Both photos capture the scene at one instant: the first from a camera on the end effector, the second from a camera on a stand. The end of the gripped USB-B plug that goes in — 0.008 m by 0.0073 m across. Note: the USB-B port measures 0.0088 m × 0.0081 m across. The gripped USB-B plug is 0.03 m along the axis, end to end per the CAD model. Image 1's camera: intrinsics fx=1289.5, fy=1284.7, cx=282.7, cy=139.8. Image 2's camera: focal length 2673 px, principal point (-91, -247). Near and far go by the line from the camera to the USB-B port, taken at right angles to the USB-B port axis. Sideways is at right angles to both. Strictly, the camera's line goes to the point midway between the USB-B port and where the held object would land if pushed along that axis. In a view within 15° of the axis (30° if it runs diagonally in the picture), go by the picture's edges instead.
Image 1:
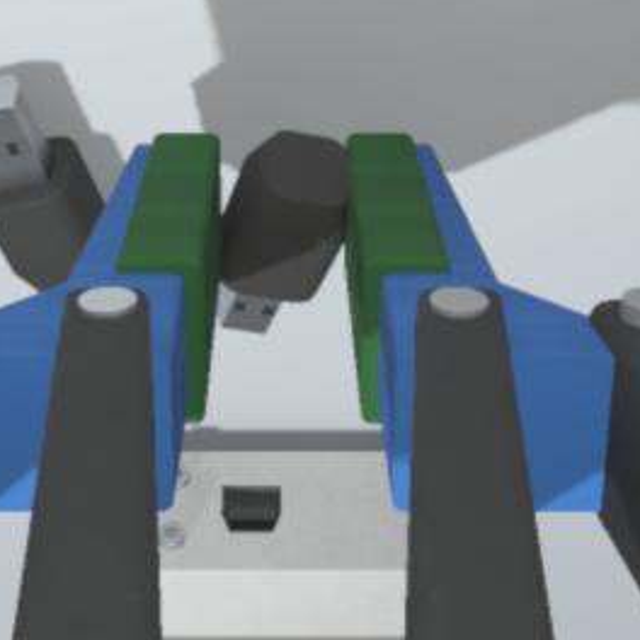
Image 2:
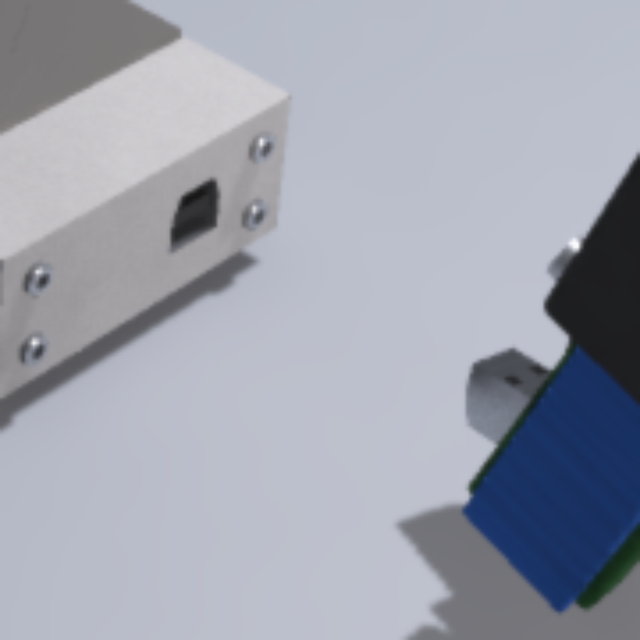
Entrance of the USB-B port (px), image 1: (251, 509)
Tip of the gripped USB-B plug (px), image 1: (243, 306)
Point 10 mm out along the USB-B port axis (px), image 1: (250, 466)
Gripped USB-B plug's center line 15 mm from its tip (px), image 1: (274, 241)
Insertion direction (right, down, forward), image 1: [0.00, 0.78, 0.63]
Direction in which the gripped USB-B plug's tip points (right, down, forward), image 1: [-0.26, 0.60, 0.76]
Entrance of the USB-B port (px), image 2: (195, 213)
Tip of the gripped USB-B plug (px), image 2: (492, 383)
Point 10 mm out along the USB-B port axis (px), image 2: (258, 251)
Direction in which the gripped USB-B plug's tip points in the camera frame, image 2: [-0.47, -0.21, 0.86]
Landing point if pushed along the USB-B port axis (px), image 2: (197, 207)
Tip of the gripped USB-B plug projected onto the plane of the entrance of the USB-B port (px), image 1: (249, 514)

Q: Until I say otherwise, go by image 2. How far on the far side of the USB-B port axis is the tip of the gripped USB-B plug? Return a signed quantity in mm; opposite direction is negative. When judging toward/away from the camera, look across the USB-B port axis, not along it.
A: -0.4

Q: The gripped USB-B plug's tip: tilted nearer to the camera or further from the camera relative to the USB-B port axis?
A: Further

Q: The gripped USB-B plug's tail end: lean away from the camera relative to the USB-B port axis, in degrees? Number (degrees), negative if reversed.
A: -19

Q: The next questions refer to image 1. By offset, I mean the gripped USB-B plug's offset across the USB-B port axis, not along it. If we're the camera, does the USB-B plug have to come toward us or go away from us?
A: away from us
